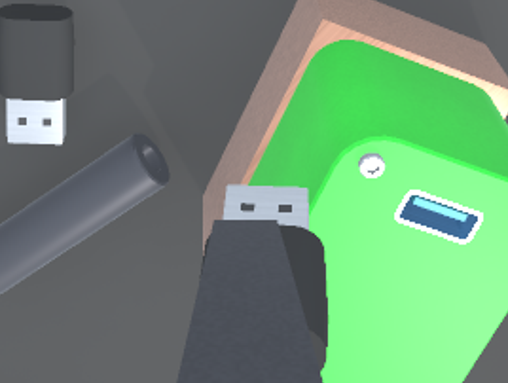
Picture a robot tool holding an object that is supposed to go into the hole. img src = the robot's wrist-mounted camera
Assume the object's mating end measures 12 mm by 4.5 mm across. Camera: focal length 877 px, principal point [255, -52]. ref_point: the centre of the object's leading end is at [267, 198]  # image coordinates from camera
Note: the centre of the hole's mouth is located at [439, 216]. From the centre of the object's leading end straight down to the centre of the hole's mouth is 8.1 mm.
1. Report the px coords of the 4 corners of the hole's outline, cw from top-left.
[411, 192], [480, 216], [465, 240], [397, 217]
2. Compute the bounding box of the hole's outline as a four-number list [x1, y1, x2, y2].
[397, 192, 480, 240]
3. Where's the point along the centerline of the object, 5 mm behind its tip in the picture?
[266, 218]
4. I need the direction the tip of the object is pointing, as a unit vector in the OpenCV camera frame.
[0.04, -0.31, 0.95]
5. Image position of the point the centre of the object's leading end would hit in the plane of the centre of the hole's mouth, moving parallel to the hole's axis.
[263, 166]
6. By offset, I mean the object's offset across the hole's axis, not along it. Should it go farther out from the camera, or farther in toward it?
Farther out from the camera, 17 mm.
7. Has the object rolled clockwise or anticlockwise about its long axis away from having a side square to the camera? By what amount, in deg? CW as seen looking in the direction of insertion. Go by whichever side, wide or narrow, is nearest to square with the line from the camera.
Anticlockwise, 1°
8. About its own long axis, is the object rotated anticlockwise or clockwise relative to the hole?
Anticlockwise
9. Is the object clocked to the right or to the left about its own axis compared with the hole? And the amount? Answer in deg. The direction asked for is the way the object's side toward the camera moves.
Left, 23°
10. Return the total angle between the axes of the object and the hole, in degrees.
5°
